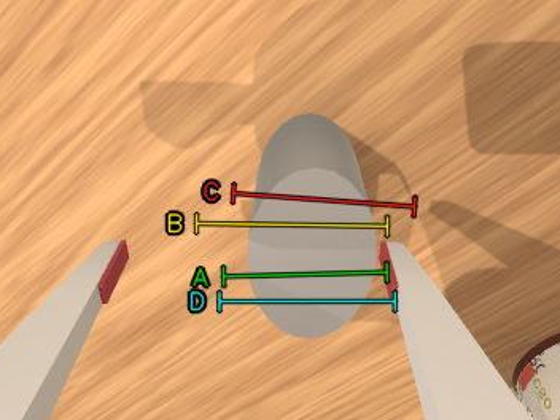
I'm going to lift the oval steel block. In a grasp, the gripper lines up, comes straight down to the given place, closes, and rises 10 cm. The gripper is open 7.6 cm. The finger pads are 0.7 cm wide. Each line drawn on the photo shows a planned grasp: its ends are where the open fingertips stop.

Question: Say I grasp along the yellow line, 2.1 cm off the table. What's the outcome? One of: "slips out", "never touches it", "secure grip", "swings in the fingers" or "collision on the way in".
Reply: secure grip
